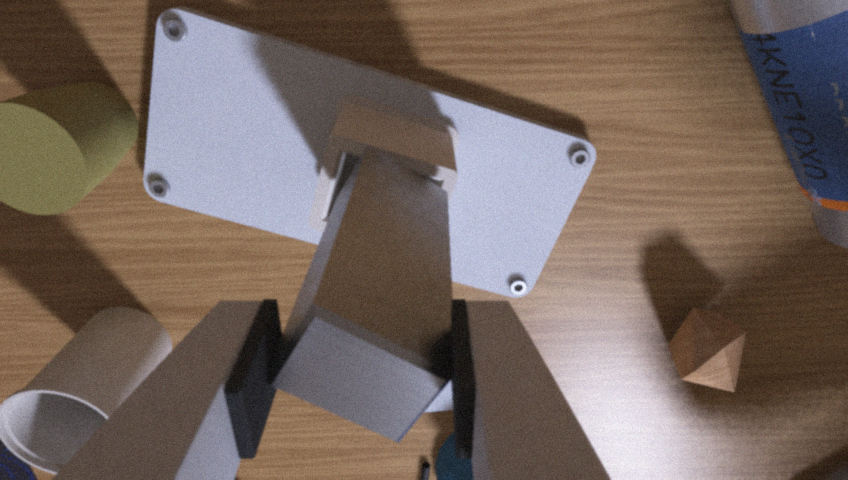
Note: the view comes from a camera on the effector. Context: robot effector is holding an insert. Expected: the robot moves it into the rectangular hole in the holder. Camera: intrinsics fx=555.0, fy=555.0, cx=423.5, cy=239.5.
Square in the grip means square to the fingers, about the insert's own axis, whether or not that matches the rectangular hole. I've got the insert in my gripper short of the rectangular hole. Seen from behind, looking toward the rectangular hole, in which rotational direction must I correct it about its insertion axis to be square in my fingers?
Counter-clockwise
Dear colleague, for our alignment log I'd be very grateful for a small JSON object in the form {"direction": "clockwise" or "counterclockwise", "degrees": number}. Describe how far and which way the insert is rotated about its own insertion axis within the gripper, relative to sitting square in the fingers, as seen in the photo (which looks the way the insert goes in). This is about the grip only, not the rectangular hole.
{"direction": "clockwise", "degrees": 31}
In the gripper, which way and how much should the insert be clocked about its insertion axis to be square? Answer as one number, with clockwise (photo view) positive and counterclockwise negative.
-31°
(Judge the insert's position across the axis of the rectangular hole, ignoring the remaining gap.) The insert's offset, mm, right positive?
2.4 mm
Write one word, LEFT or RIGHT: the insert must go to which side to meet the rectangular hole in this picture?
LEFT
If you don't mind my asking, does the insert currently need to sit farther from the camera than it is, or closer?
farther
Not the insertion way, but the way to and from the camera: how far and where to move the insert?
3.4 mm farther from the camera
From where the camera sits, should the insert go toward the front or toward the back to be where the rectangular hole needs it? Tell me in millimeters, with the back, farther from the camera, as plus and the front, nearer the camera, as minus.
+3.4 mm
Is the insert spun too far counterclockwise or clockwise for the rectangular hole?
Clockwise
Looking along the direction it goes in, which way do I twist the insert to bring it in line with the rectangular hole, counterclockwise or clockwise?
Twist it 14° counterclockwise.
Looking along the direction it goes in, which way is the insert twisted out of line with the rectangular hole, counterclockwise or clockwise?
It's twisted 14° clockwise out of line.
